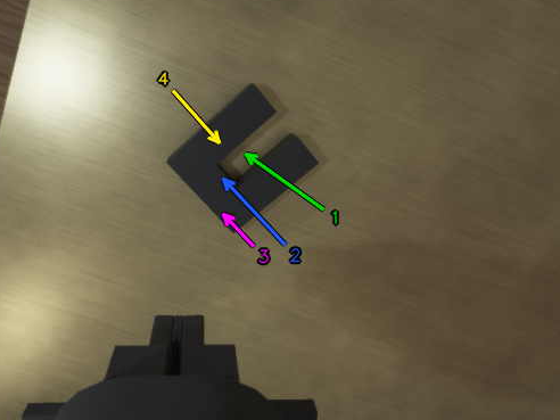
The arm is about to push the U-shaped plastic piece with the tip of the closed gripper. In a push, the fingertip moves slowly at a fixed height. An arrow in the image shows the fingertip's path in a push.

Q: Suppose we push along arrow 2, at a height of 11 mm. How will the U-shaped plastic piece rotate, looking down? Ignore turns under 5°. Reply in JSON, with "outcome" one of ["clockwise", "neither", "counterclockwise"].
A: {"outcome": "clockwise"}
